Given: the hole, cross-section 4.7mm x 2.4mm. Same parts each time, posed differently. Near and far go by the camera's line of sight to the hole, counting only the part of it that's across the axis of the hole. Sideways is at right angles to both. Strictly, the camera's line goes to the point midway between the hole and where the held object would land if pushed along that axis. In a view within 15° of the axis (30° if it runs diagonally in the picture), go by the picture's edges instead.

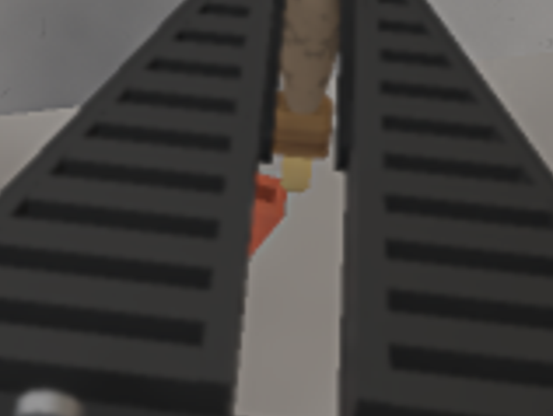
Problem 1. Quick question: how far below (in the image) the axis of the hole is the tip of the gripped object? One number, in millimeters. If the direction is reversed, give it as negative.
2.6
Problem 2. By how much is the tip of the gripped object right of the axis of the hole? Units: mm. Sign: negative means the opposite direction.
2.5

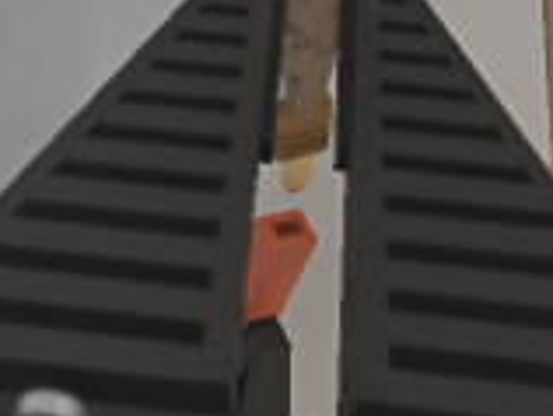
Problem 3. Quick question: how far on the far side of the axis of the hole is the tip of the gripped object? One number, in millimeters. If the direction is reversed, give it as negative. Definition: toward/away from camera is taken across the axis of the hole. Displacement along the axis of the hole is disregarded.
1.3
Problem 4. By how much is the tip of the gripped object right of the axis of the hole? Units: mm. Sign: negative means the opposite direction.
-1.5
